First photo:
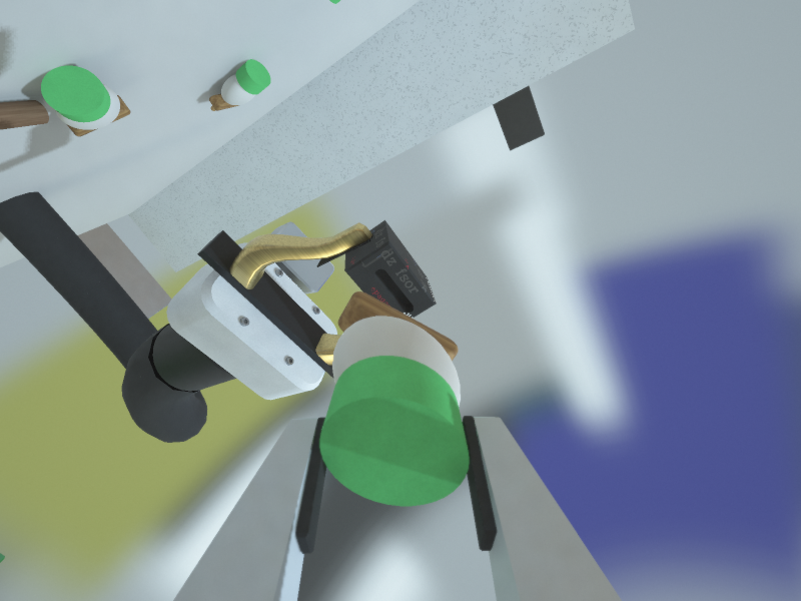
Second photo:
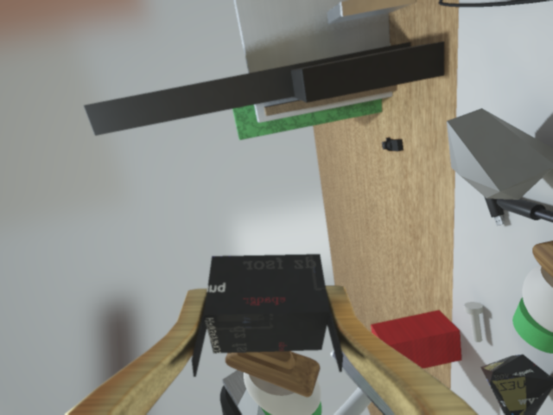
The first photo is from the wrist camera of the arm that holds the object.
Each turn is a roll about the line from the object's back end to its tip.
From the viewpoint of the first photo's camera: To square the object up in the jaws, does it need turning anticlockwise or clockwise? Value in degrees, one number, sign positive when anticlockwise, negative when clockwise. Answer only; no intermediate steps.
30.2
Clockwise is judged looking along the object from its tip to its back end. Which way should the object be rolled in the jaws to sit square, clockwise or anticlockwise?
Clockwise
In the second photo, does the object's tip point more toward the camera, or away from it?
Toward
